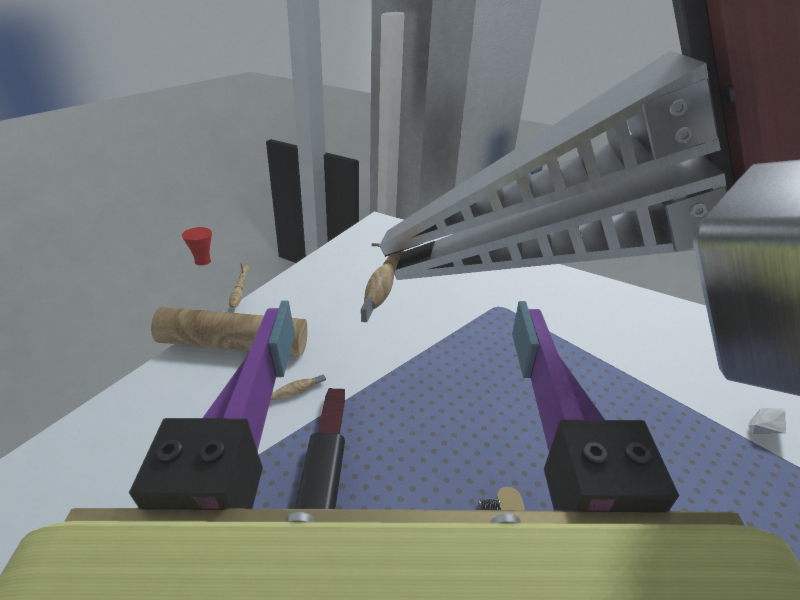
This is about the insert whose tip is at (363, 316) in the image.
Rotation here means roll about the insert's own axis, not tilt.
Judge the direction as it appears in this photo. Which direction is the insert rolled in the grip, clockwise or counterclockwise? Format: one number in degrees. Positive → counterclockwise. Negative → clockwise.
-24
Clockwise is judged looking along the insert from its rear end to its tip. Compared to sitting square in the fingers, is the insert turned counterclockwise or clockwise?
Counterclockwise
